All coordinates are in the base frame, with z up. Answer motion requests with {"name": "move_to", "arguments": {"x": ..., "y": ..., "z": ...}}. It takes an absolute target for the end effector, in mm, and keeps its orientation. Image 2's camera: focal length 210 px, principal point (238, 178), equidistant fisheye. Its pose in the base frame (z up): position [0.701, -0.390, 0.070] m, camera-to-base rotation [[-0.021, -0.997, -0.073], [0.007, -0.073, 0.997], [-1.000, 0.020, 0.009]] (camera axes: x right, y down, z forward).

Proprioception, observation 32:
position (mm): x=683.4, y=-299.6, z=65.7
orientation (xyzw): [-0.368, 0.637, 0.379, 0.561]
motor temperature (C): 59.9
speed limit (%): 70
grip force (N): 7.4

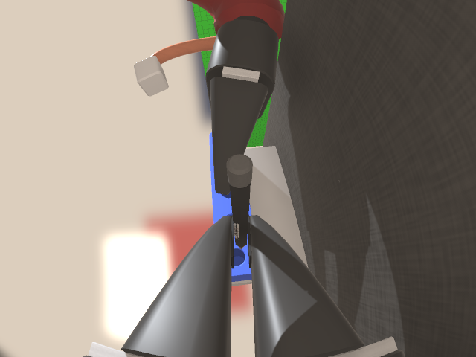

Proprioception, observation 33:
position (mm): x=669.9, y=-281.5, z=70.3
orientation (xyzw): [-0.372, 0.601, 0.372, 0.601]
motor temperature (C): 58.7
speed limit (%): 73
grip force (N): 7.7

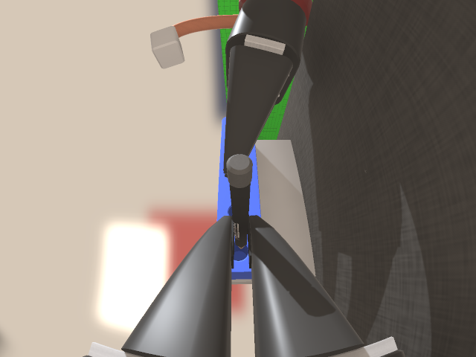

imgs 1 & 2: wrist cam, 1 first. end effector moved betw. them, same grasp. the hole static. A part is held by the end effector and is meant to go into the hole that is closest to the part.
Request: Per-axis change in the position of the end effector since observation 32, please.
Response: x=-13.5, y=18.1, z=4.6

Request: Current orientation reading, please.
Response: [-0.372, 0.601, 0.372, 0.601]

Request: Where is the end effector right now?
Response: x=669.9, y=-281.5, z=70.3

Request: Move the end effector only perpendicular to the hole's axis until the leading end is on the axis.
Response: {"name": "move_to", "arguments": {"x": 671.9, "y": -279.9, "z": 72.4}}
